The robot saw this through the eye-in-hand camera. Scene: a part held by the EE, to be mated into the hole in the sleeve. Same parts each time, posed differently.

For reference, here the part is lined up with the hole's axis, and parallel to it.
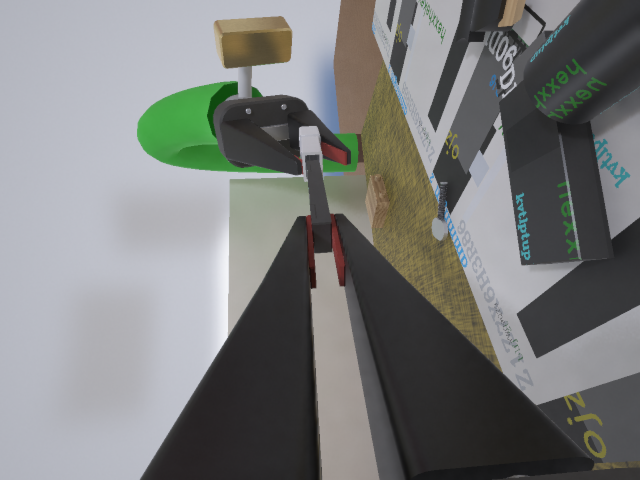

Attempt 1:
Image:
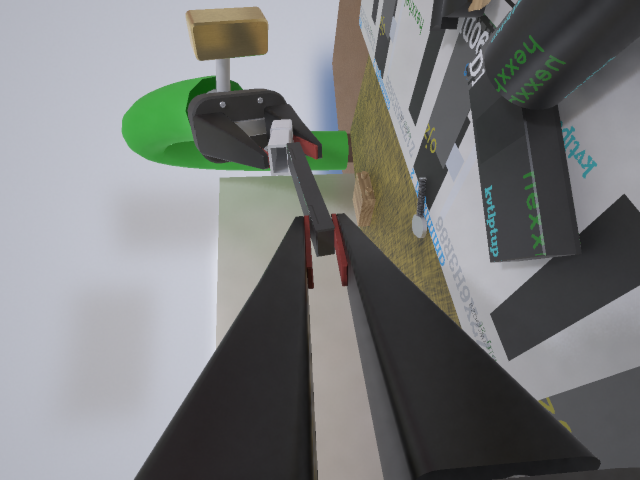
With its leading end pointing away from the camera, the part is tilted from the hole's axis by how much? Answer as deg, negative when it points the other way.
-8
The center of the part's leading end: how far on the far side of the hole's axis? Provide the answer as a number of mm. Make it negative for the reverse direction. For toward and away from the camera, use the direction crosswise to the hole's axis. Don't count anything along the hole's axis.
-7
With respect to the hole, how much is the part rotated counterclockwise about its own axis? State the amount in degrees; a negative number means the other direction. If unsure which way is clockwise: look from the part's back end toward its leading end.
0
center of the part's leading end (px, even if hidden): [293, 153]

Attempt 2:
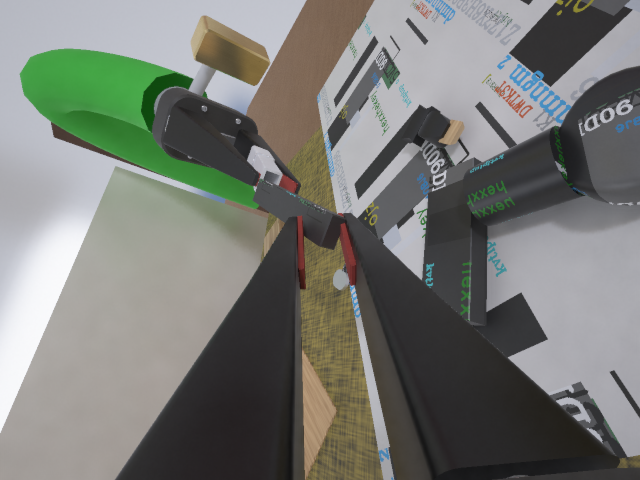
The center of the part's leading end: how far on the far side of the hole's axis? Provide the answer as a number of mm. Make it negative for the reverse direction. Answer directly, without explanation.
-4
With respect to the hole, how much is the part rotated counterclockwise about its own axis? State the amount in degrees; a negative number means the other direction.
-1
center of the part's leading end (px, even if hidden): [261, 191]

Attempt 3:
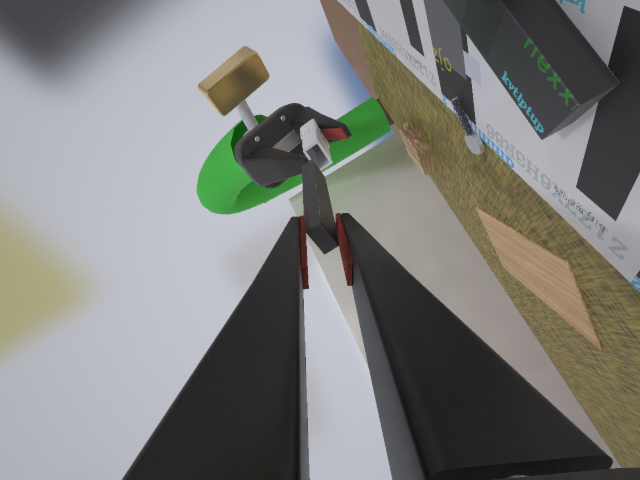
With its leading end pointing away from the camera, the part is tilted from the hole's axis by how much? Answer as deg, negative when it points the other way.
0
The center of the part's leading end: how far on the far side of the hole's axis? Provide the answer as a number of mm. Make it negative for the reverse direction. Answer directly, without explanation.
0
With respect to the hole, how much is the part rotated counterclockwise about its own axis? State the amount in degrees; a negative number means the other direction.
1
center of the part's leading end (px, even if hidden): [313, 171]

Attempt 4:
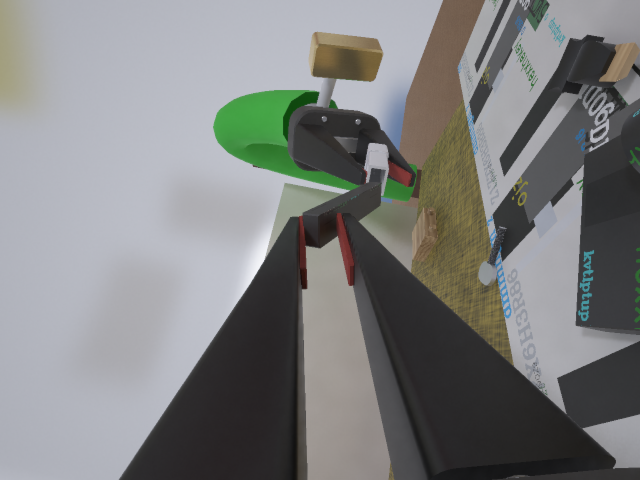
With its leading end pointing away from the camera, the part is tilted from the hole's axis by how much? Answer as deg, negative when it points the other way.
8
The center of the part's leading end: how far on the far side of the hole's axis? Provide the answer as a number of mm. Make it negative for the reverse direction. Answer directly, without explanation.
4
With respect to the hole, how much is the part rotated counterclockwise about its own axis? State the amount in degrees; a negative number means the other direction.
9
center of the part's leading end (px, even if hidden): [375, 193]

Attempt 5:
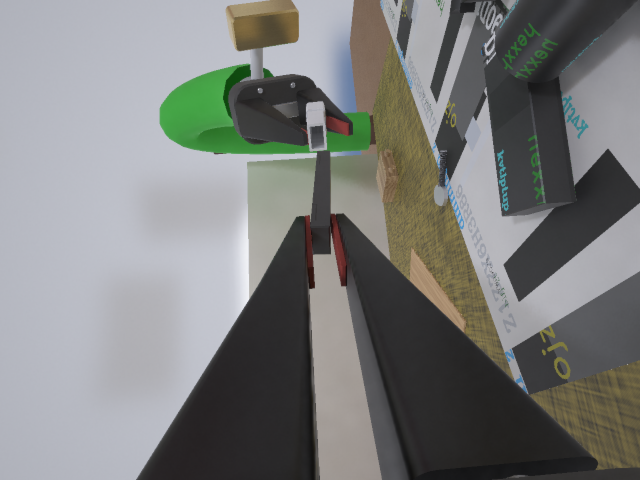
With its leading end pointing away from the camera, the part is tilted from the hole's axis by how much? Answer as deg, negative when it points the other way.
-2
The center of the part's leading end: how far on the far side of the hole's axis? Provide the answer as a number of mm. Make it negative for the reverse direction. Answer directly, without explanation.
4
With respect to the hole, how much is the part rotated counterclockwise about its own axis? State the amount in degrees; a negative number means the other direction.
-3
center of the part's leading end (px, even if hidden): [324, 161]

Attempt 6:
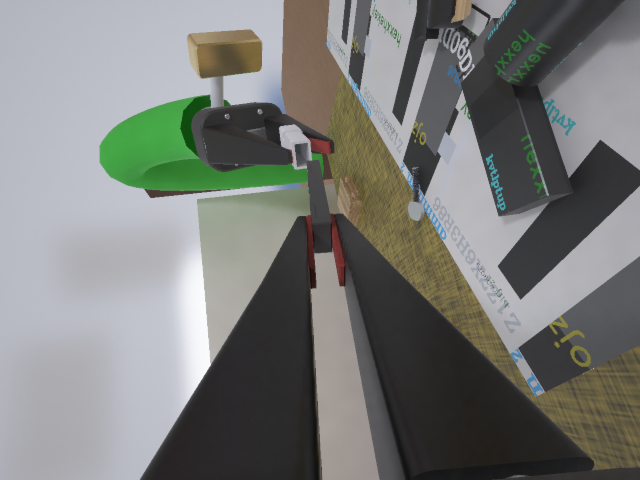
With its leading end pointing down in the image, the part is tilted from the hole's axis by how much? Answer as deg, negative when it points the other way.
-4
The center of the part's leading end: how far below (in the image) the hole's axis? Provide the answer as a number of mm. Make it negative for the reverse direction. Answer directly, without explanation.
4
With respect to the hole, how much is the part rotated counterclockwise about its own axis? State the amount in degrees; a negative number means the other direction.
-2
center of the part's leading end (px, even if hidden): [313, 171]

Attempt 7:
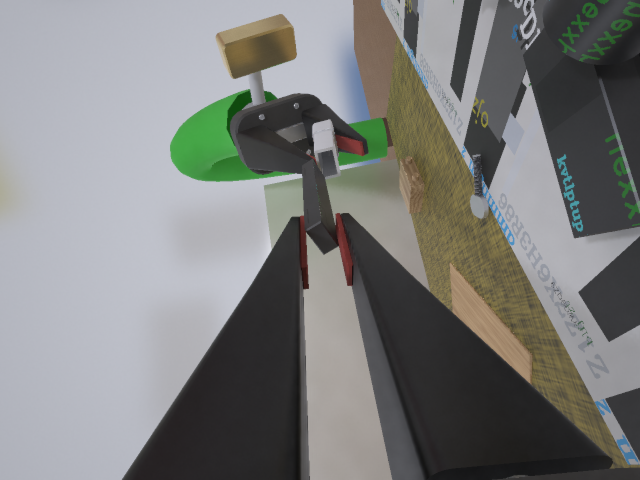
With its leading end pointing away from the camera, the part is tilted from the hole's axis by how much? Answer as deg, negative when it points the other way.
1
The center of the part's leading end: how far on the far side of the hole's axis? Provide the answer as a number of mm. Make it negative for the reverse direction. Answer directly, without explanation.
4
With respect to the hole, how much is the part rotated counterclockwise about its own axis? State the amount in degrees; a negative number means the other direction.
19
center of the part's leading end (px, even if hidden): [313, 171]
